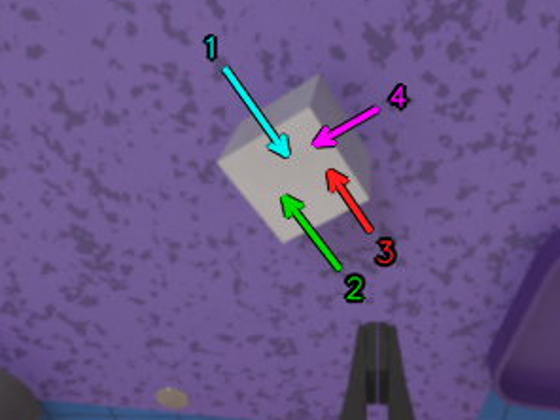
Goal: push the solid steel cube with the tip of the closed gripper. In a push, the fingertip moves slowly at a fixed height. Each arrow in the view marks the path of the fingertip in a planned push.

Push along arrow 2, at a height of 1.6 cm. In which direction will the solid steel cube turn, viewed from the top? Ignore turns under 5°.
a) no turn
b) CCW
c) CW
c
